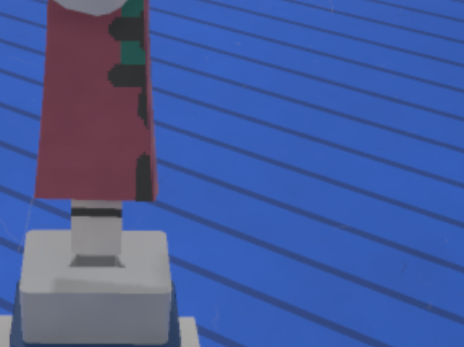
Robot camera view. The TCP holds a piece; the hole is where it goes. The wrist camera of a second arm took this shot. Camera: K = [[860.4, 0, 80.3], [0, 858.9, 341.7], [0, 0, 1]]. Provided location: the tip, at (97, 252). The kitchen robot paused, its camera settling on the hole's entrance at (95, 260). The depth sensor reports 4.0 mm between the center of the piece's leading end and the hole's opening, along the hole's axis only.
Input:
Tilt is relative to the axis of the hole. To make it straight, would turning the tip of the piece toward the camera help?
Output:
No
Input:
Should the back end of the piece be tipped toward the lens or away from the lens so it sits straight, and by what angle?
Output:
Toward the lens, 21.0°
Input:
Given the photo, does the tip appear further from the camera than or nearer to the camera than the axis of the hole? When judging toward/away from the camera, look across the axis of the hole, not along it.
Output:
Nearer
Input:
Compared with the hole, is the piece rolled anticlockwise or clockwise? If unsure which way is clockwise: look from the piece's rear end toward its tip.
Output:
Clockwise
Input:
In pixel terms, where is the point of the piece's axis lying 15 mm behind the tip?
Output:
(98, 104)
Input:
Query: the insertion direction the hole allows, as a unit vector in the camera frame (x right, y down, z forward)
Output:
[0.00, 0.77, 0.64]
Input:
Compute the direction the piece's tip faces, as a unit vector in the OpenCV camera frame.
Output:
[0.00, 0.95, 0.32]
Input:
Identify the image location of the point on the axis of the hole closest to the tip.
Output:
(96, 230)
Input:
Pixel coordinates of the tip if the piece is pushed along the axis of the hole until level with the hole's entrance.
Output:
(96, 283)
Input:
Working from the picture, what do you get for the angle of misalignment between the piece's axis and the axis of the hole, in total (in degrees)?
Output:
21.0
